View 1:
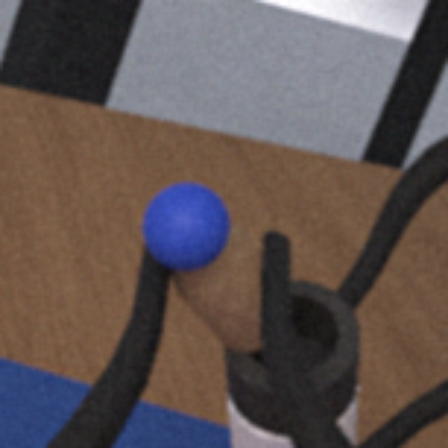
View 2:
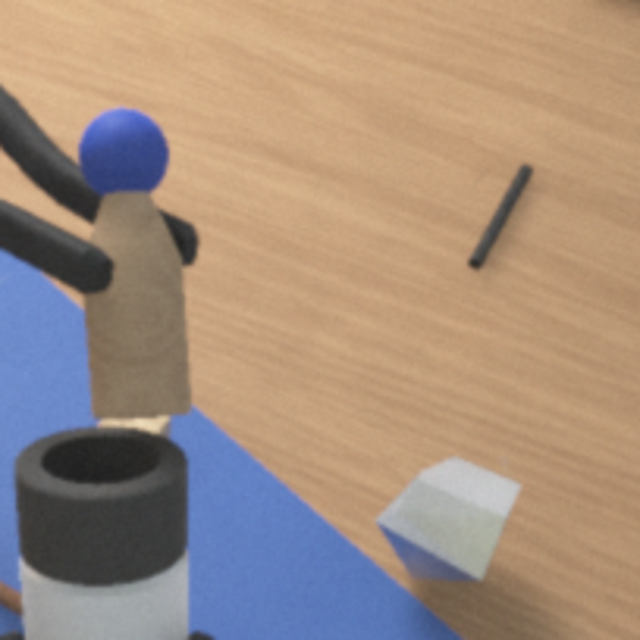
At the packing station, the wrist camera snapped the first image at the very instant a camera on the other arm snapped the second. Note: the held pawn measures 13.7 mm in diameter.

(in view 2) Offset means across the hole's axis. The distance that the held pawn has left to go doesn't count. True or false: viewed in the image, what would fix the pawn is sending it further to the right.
False
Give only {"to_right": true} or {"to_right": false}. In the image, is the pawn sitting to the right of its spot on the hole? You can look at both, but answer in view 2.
{"to_right": true}
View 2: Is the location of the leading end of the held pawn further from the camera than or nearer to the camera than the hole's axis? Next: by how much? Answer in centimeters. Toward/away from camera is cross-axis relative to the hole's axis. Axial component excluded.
0.4 cm further
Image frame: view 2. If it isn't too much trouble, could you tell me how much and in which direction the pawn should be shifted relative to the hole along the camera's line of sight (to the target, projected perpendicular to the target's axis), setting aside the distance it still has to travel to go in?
4 mm toward the camera
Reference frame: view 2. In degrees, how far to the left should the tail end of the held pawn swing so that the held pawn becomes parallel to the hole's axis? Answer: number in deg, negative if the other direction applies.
-2.6
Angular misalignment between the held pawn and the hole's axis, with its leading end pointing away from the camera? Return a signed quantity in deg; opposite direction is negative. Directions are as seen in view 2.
-20.3
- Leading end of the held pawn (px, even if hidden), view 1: [250, 312]
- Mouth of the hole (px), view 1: [291, 333]
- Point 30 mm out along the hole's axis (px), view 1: [289, 214]
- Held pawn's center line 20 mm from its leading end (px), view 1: [217, 267]
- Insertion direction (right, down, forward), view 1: [-0.01, 0.76, 0.65]
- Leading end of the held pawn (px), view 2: [142, 416]
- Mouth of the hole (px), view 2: [100, 458]
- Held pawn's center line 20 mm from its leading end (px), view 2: [132, 270]
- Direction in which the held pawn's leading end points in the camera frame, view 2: [0.07, 1.00, 0.07]
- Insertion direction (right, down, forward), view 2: [0.00, 0.91, 0.41]
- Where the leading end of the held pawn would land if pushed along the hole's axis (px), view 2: [142, 445]
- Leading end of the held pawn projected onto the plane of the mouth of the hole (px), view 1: [251, 327]
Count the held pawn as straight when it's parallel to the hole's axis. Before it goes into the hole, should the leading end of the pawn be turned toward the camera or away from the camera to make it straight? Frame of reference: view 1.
toward
